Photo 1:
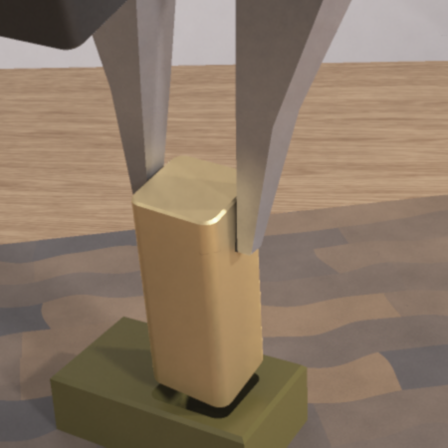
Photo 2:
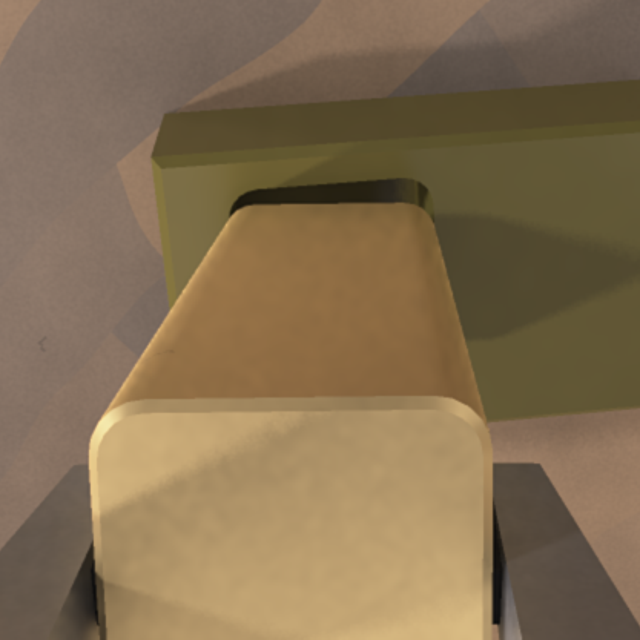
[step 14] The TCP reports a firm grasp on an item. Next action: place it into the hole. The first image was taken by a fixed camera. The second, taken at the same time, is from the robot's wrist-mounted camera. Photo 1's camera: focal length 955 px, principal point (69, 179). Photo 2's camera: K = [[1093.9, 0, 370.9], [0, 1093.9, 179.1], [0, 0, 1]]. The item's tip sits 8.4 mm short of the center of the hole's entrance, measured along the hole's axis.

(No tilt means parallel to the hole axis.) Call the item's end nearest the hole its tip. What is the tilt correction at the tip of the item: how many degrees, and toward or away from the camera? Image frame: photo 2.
10.5° toward the camera

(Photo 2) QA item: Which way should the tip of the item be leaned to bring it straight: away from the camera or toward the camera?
The tip should be leaned 10.5° toward the camera.

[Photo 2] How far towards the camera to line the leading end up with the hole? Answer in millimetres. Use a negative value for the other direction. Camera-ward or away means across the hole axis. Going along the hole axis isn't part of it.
0.8

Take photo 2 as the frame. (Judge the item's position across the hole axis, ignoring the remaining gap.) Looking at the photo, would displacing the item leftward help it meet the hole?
No

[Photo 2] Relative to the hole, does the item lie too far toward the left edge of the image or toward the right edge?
It lies too far toward the left edge.

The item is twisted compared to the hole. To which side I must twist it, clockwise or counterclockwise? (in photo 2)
Counterclockwise

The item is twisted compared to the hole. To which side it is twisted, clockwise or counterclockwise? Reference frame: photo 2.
Clockwise

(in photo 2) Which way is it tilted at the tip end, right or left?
right

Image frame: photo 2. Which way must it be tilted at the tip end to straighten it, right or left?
left

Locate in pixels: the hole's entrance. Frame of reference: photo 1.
(205, 385)

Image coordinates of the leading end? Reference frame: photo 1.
(208, 368)

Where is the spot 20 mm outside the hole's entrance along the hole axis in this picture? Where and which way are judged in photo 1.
(203, 344)

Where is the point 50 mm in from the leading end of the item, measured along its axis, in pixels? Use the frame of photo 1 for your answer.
(200, 272)

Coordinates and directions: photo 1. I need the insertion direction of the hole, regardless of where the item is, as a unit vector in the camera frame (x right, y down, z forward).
[0.11, 0.92, 0.37]

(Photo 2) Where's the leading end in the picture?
(331, 304)

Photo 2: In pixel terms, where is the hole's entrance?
(336, 277)

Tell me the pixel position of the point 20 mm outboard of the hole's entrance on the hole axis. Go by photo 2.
(344, 330)

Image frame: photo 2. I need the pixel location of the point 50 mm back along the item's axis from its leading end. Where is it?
(316, 418)

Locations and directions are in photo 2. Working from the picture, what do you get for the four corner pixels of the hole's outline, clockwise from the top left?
(225, 191), (432, 175), (438, 358), (244, 375)

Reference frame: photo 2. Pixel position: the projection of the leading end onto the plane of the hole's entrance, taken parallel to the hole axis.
(328, 283)

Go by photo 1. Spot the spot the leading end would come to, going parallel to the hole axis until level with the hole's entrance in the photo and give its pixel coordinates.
(209, 385)
